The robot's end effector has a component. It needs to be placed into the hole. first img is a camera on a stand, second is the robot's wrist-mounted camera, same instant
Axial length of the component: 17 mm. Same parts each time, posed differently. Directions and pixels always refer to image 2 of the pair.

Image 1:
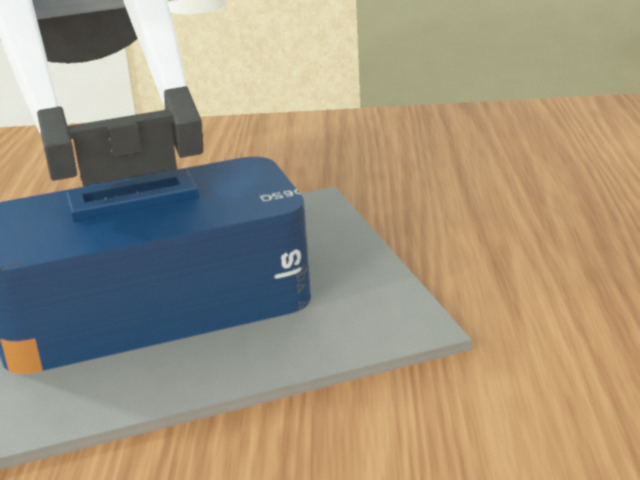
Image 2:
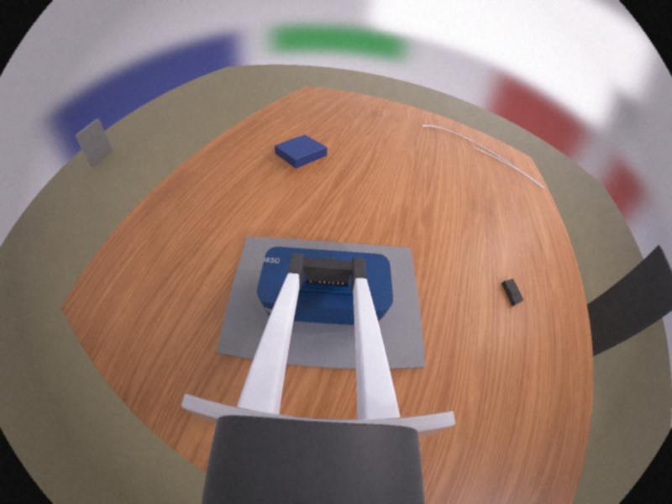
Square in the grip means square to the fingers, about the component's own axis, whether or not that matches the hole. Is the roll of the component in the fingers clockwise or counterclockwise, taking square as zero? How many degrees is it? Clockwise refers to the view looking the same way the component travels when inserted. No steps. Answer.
0°

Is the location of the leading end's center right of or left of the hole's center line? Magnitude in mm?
0.0 mm

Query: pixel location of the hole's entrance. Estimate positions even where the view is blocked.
x=326, y=281

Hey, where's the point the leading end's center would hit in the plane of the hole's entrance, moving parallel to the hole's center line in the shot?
x=326, y=281

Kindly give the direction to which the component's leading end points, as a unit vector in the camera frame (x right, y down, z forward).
[-0.07, 0.58, 0.81]

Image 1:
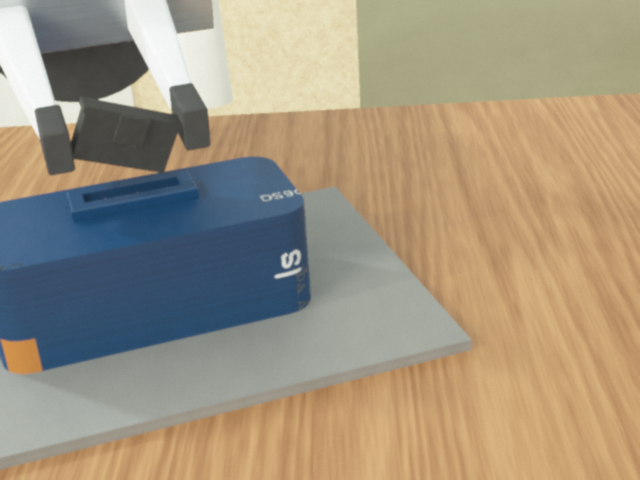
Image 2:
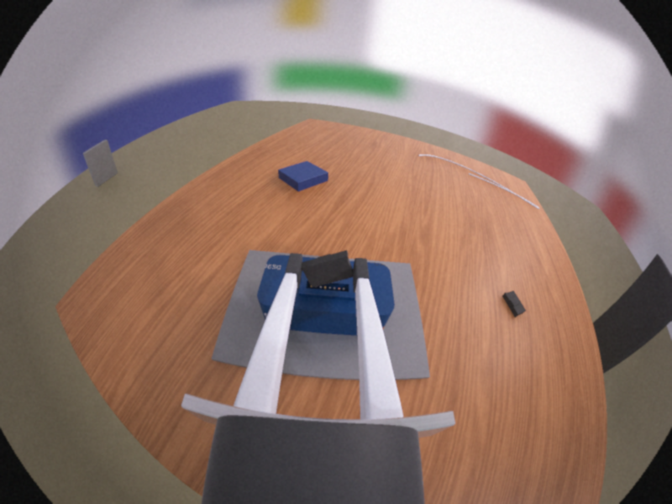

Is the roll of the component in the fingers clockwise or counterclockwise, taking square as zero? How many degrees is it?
counterclockwise, 1°

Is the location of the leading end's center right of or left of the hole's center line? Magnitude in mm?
right, 2.8 mm

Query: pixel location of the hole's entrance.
x=327, y=286

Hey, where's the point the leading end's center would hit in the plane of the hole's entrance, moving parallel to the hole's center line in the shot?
x=331, y=288

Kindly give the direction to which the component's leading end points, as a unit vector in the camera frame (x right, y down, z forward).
[0.32, 0.77, 0.55]

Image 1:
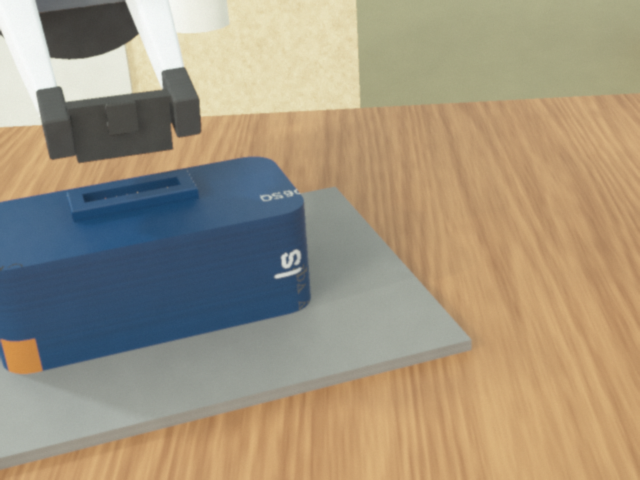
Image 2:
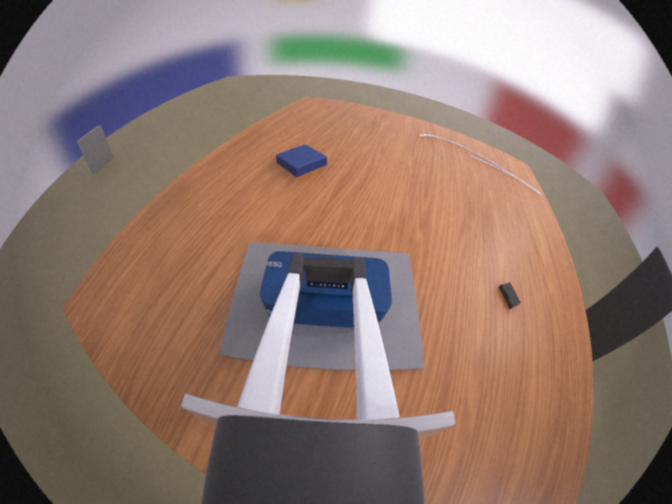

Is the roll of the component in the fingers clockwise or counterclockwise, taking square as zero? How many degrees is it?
0°

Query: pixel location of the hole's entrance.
x=327, y=284

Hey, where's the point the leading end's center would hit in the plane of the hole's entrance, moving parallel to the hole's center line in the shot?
x=327, y=286

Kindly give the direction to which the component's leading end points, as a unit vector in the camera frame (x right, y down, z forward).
[-0.04, 0.64, 0.77]

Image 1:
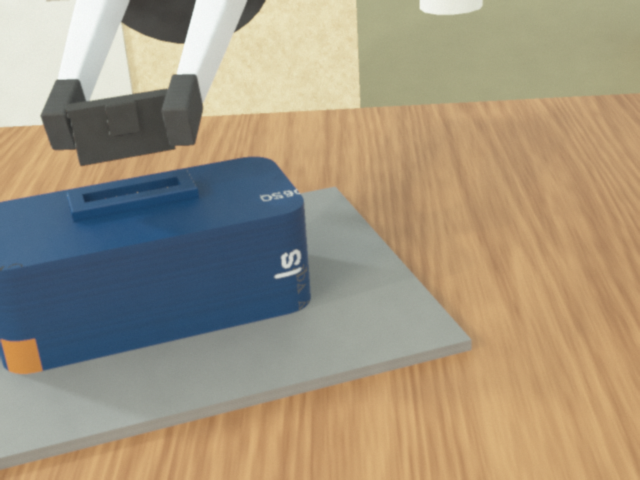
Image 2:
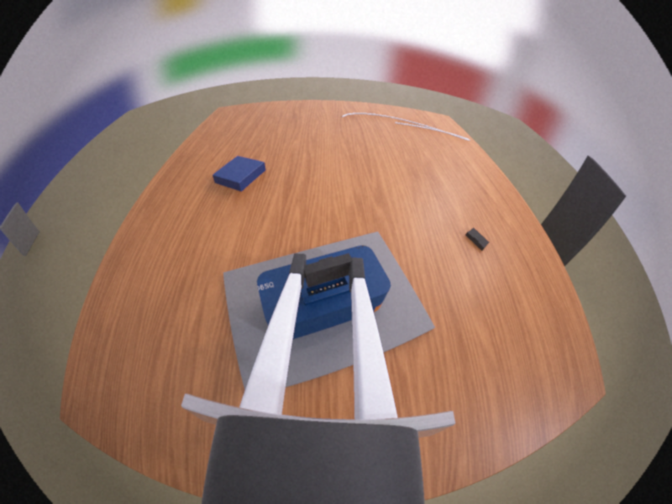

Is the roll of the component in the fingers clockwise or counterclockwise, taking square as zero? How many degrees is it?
counterclockwise, 23°

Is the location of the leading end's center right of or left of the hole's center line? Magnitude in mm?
left, 0.3 mm

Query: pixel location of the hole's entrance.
x=327, y=286

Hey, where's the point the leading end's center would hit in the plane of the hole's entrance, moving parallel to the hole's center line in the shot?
x=326, y=286

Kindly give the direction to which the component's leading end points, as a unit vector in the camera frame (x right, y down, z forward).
[-0.06, 0.60, 0.80]

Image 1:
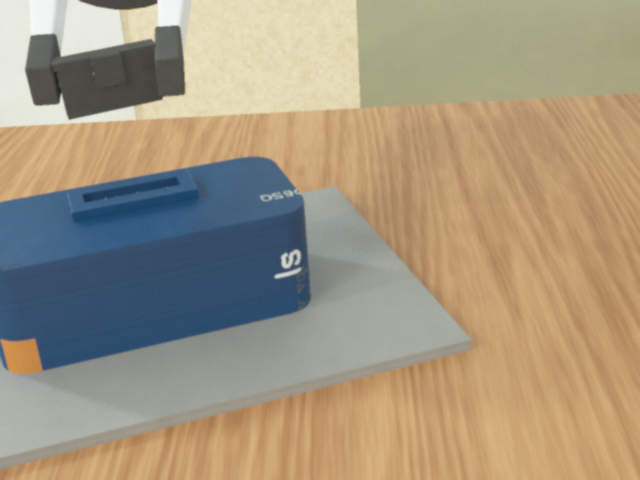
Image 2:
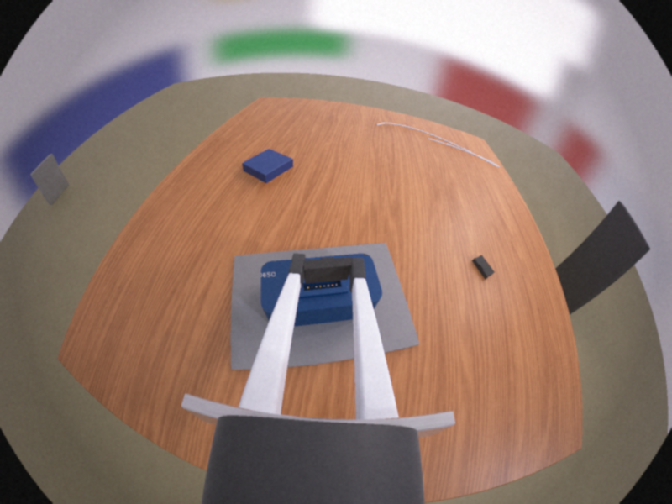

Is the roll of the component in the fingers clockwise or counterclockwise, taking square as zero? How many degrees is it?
counterclockwise, 13°

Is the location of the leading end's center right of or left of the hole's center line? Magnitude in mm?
right, 1.9 mm

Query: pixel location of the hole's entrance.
x=322, y=285

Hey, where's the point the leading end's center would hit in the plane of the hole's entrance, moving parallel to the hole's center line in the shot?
x=324, y=294

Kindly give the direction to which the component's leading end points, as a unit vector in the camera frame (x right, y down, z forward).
[-0.13, 0.62, 0.77]
